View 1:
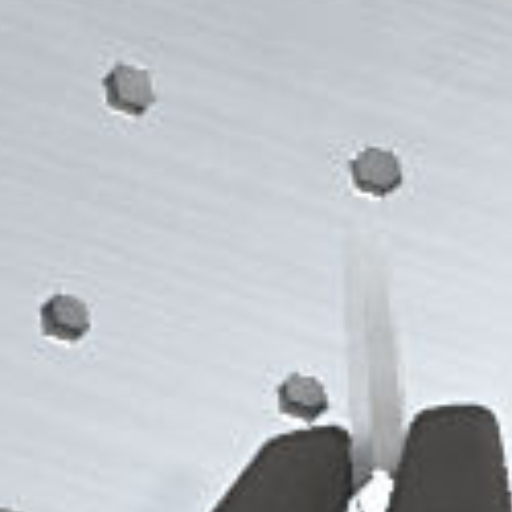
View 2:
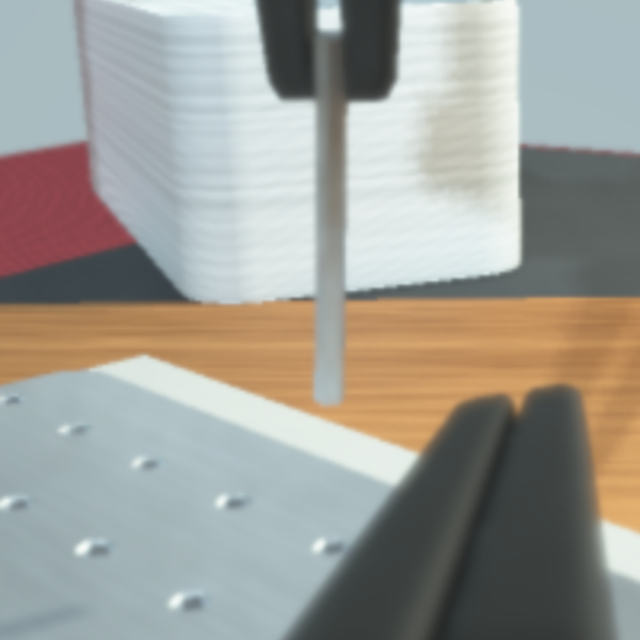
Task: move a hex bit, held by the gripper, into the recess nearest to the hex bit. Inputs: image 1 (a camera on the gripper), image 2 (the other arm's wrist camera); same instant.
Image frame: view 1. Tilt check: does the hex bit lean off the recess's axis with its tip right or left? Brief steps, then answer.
Tip at (365,246)
30 mm back along its center line: (380,439)
If it were straight, that would be at (301,393)
The difference has a component of 78.5 px right
At about 19.95 px/mm, that's 78.5 / 19.95 = 3.9 mm
Its tail end leans asin(3.9 / 30) = 7° that way, so its tip points left
Answer: Left
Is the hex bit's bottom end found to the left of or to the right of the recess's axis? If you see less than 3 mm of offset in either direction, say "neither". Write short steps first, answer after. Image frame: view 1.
Tip at (365,246), recess at (375,172)
Gap along the axis ≈ 16.8 mm
Pushed straight in, it lands at (391,187)
Its miss has a component of 16.2 px right
Scale that way ≈ 14.27 px/mm
Offset = 16.2 / 14.27 = 1.1 mm
Answer: neither
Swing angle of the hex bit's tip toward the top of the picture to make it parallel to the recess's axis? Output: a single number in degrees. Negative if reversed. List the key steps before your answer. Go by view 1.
Tip at (365,246)
30 mm back along its center line: (380,439)
If it were straight, that would be at (301,393)
The difference has a component of 45.3 px toward the bottom of the picture
At about 19.02 px/mm, that's 45.3 / 19.02 = 2.4 mm
Its tail end leans asin(2.4 / 30) = 5° that way, so its tip points toward the top of the picture
Answer: -5
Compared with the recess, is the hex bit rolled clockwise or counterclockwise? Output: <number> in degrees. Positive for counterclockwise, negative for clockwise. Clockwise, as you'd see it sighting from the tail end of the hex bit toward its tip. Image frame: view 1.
7
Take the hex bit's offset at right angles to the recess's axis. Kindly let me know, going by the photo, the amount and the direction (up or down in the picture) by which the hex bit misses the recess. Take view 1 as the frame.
Down, 1.0 mm
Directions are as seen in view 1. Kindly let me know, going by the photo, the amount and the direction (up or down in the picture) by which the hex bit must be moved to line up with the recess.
Up, 1.0 mm
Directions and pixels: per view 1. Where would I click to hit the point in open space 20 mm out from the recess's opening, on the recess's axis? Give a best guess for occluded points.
(341,241)
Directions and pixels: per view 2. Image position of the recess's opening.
(334,546)
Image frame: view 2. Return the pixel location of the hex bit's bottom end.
(329,400)
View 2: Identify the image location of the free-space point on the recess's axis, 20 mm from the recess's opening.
(324,366)
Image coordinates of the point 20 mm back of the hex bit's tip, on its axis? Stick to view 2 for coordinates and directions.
(330,212)
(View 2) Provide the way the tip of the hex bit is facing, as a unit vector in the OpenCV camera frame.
[-0.05, 0.90, 0.42]
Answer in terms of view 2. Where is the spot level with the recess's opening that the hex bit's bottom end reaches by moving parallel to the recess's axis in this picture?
(338,552)
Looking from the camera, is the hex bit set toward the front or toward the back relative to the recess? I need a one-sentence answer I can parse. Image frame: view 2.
It is set toward the front.
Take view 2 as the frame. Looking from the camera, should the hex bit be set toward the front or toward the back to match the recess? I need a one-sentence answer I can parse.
It should be set toward the back.
